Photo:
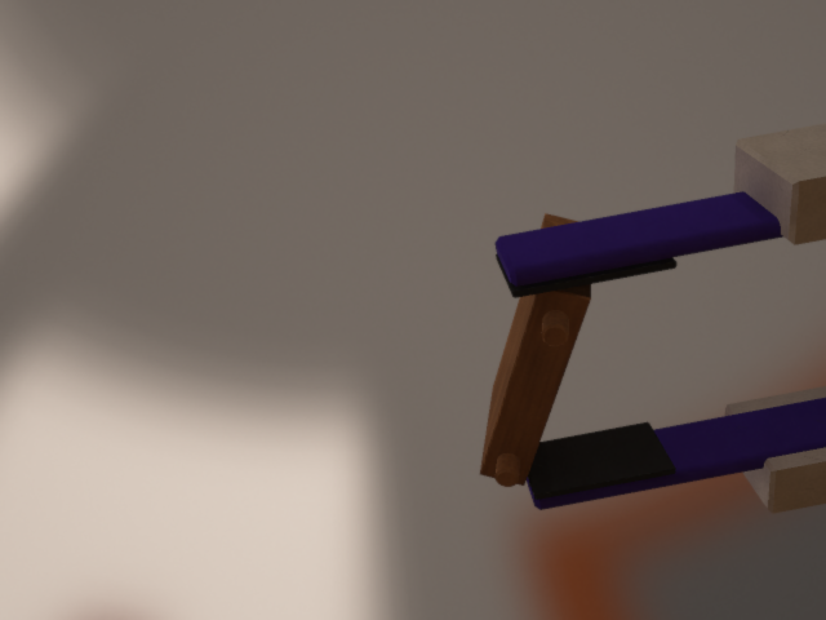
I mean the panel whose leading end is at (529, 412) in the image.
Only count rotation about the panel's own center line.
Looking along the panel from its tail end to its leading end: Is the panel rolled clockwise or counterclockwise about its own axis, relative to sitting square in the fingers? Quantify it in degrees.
counterclockwise, 20 degrees

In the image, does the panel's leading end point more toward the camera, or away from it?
toward
